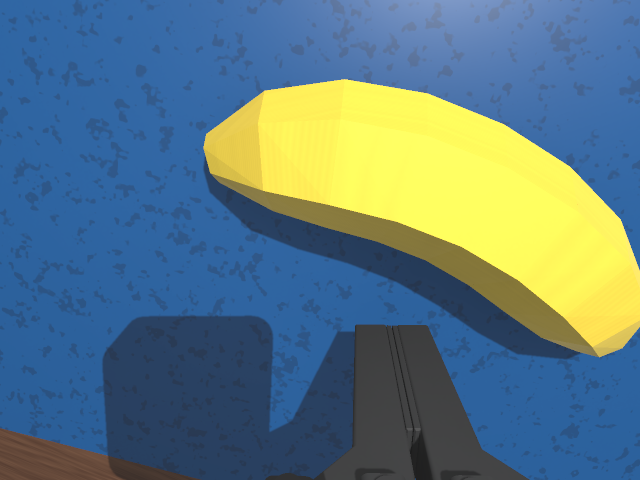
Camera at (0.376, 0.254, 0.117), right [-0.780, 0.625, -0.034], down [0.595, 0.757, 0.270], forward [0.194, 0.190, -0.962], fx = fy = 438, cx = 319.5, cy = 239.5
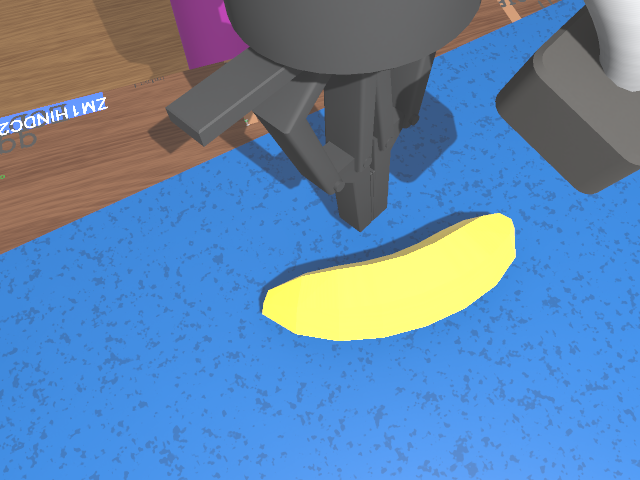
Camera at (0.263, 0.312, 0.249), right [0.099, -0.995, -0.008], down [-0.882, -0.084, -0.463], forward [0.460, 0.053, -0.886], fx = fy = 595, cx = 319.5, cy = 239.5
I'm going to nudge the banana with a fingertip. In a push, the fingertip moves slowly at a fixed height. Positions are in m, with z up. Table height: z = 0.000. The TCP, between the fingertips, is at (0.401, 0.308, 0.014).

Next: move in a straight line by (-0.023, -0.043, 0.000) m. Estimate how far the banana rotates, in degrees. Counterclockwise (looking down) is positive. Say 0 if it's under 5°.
-26

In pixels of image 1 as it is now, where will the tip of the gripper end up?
(361, 158)

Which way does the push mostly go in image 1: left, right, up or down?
up

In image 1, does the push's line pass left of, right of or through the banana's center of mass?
Left of it
